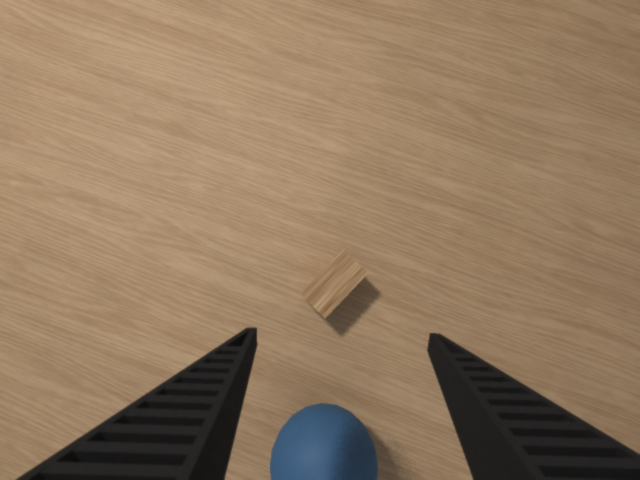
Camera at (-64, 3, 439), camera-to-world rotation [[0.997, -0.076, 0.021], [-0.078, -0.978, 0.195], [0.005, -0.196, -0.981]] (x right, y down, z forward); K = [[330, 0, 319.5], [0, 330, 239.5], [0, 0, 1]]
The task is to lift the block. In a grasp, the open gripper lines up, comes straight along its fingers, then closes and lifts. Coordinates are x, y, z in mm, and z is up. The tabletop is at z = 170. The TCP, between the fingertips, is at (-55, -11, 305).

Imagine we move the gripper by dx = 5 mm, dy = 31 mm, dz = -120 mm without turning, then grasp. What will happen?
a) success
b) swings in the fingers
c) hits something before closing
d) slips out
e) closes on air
a

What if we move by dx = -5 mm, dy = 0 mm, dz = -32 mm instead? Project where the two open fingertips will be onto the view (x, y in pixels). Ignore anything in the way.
(258, 331) and (396, 335)
